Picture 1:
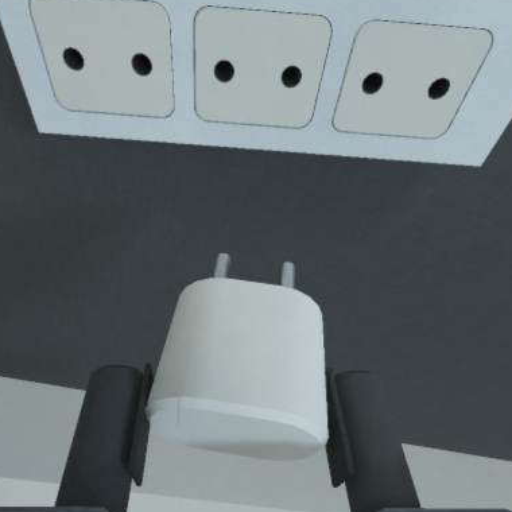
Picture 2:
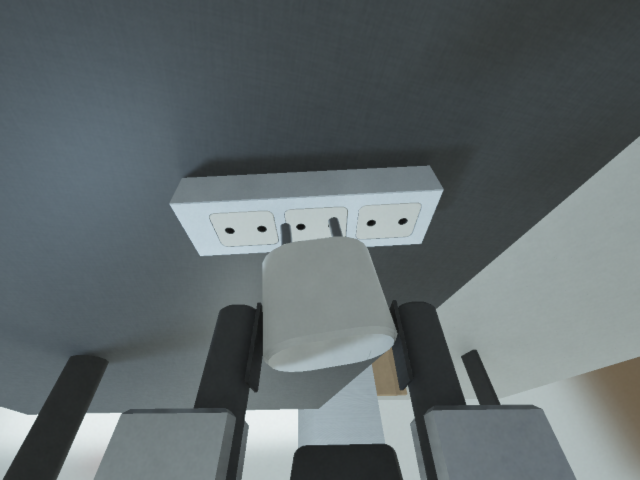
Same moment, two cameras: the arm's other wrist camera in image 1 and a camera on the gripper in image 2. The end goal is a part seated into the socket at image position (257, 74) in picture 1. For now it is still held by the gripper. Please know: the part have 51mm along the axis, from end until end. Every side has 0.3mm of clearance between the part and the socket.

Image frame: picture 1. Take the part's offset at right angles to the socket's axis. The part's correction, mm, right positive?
1.8 mm
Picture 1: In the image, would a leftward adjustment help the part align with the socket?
No
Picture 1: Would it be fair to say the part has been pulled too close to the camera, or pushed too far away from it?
pushed
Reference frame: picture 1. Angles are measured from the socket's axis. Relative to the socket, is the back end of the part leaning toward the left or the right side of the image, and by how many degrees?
Toward the left side, 5 degrees
